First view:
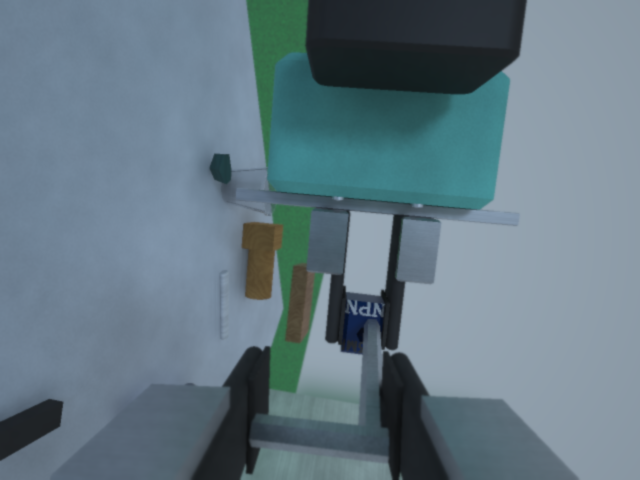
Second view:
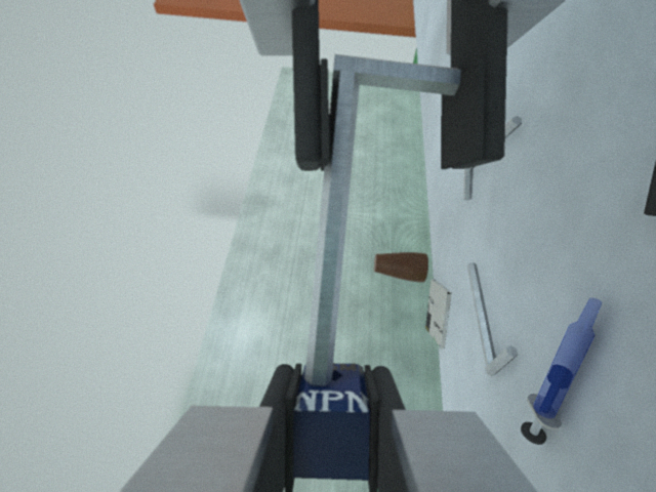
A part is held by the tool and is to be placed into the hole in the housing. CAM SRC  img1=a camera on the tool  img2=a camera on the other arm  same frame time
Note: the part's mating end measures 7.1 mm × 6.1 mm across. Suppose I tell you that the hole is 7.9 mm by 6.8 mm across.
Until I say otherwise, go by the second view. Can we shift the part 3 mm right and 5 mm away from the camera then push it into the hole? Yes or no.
No. Tilt the part's rear end 5° left and 2° towards the camera, pivoting on its tip. Twist it 4° clockwise, as seen from its rear end. Then make that move, and push it straight in.
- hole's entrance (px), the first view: (364, 335)
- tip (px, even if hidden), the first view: (372, 325)
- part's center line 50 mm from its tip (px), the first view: (372, 378)
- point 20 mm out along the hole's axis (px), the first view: (367, 351)
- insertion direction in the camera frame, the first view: [0.06, -0.04, 1.00]
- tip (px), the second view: (318, 381)
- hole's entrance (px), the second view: (328, 375)
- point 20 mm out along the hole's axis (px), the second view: (329, 303)
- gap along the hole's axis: 1 mm
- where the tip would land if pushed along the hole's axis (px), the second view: (318, 383)
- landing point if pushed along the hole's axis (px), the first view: (371, 324)
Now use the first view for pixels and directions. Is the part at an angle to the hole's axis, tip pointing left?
no
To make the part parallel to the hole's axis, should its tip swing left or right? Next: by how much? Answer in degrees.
left, 5°
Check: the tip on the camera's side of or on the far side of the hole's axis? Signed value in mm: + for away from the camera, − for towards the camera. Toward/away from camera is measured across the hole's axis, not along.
-4
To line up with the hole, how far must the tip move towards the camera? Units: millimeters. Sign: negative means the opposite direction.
-4
